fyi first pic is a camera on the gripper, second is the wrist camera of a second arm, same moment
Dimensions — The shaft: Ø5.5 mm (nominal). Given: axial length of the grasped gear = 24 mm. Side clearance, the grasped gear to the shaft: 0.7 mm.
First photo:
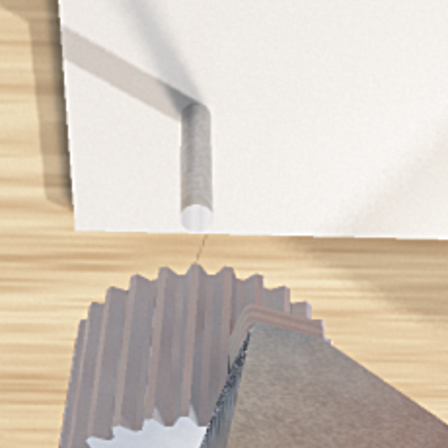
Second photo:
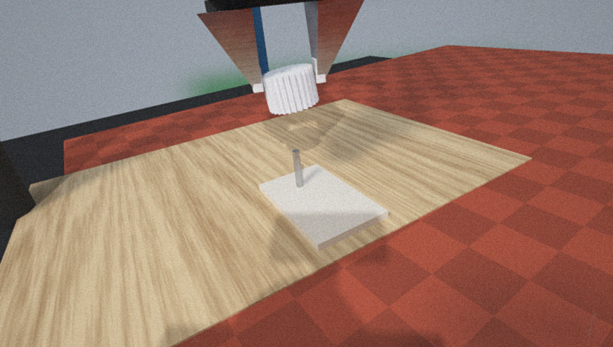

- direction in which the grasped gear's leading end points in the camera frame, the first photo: [0.04, -0.82, 0.58]
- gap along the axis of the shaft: 35.1 mm

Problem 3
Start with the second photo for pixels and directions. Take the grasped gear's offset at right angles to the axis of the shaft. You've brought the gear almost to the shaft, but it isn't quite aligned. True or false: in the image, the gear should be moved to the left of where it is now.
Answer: True
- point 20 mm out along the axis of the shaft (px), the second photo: (292, 125)
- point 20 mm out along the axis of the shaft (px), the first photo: (197, 299)
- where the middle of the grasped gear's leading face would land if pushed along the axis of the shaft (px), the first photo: (202, 204)
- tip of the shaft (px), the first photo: (196, 218)
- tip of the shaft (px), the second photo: (295, 150)
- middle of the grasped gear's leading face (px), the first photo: (203, 356)
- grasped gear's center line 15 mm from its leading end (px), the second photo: (289, 83)
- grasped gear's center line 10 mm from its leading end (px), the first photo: (200, 414)
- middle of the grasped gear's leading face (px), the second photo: (294, 104)
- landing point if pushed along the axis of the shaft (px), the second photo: (299, 150)

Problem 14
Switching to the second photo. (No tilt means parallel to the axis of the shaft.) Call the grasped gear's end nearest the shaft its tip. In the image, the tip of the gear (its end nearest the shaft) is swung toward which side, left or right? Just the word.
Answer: right

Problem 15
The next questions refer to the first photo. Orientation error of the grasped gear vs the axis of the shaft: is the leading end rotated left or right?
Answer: right

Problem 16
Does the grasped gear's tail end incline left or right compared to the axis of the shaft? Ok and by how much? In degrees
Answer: 3° left
